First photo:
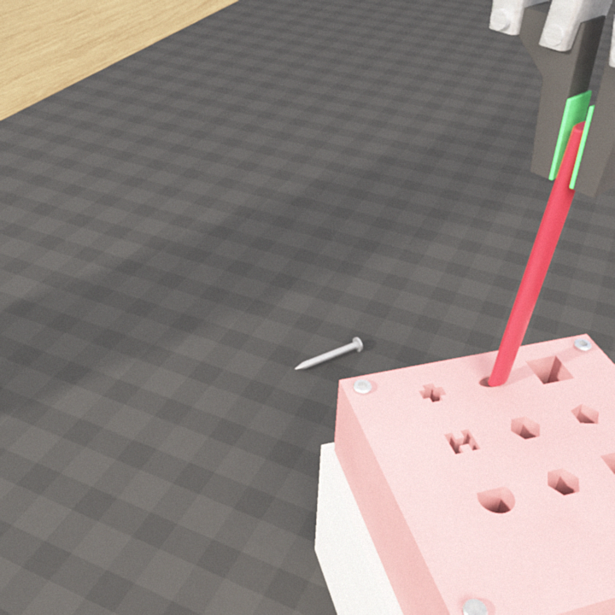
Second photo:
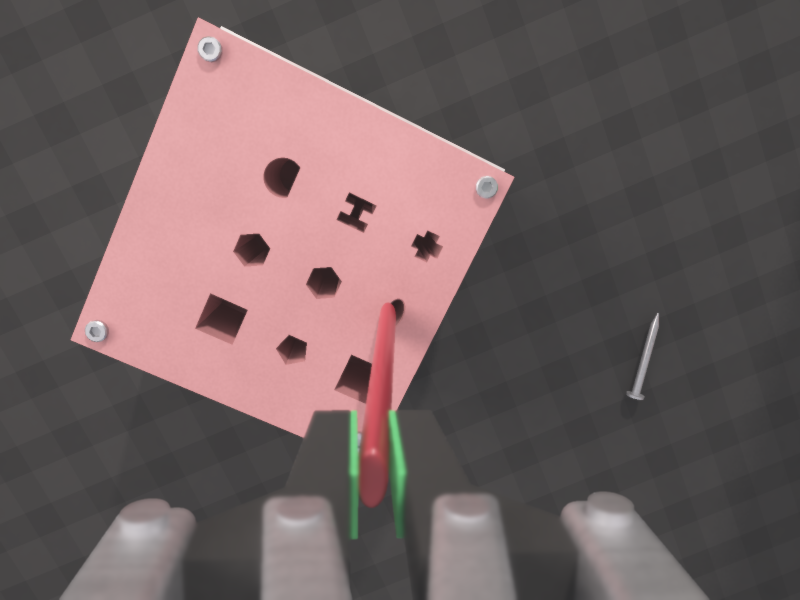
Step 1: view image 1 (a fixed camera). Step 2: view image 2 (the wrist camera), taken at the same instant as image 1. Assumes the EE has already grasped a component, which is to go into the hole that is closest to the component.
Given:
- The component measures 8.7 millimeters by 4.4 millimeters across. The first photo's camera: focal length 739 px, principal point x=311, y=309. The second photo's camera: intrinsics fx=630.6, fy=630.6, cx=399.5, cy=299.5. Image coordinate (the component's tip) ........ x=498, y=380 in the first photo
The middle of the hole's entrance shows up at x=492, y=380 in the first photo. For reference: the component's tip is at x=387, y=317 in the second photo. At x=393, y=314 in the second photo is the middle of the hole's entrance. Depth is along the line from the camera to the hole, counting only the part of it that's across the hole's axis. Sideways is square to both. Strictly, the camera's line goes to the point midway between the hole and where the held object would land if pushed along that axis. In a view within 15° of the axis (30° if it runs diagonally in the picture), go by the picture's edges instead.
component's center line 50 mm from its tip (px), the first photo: x=543, y=249
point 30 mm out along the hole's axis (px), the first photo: x=511, y=305
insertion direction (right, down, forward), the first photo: [-0.03, 0.79, 0.62]
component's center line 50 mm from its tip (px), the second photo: x=381, y=384
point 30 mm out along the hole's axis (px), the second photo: x=398, y=346
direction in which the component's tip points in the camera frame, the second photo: [0.01, -0.23, 0.97]
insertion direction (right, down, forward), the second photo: [-0.05, -0.21, 0.98]
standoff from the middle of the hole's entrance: 1.1 mm
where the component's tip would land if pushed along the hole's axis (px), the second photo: x=387, y=316
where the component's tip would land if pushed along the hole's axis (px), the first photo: x=497, y=382

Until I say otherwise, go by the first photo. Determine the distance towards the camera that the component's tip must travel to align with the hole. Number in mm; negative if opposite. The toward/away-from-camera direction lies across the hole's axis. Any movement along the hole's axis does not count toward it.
-0.3

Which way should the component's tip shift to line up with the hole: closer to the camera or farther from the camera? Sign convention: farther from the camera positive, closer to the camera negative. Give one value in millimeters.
0.3

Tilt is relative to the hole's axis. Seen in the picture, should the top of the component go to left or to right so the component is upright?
left

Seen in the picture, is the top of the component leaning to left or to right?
right

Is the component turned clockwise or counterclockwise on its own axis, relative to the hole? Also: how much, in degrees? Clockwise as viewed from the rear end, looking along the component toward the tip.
counterclockwise, 24 degrees

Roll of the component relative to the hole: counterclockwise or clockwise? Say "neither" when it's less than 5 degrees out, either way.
counterclockwise

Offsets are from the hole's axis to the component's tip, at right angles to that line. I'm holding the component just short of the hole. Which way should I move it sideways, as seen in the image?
Left.

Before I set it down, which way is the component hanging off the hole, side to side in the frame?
Right

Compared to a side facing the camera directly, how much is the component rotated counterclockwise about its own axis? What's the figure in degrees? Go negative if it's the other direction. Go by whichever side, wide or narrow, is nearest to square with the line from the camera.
-25

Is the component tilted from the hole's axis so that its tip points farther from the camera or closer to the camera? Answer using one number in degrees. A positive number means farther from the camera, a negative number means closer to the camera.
1

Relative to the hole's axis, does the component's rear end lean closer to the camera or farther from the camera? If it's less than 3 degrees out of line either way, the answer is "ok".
ok
